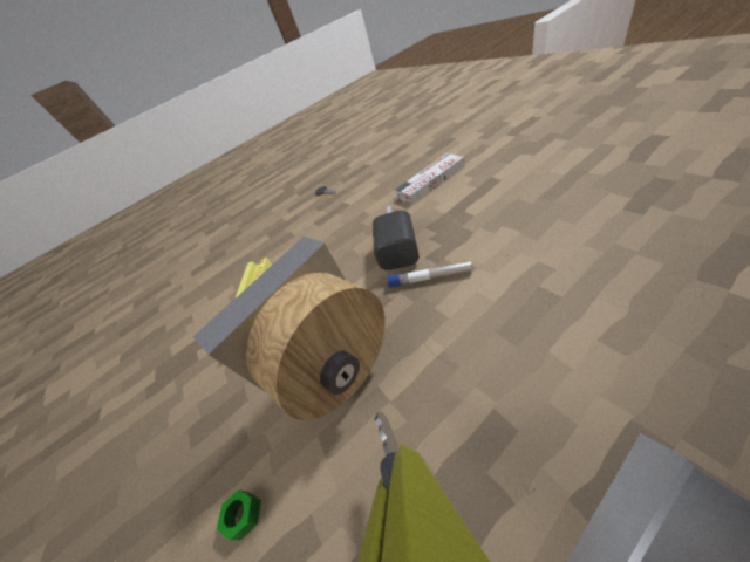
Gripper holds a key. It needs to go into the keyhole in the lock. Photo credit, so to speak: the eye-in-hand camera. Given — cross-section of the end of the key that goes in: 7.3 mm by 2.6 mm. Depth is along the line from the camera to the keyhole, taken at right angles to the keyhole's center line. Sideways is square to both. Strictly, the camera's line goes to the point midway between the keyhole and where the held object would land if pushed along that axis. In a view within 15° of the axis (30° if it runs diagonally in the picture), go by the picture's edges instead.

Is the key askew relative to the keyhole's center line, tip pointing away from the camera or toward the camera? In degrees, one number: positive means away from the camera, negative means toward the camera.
20
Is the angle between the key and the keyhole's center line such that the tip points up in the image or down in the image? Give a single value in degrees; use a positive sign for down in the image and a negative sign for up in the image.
-26
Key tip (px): [379, 413]
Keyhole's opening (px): [345, 375]
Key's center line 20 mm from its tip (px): [392, 451]
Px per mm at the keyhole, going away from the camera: 1.0
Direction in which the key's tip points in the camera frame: [-0.26, -0.41, 0.87]
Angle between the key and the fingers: 29°
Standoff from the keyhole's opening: 28.3 mm
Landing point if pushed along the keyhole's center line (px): [340, 383]
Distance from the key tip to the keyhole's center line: 5.0 mm
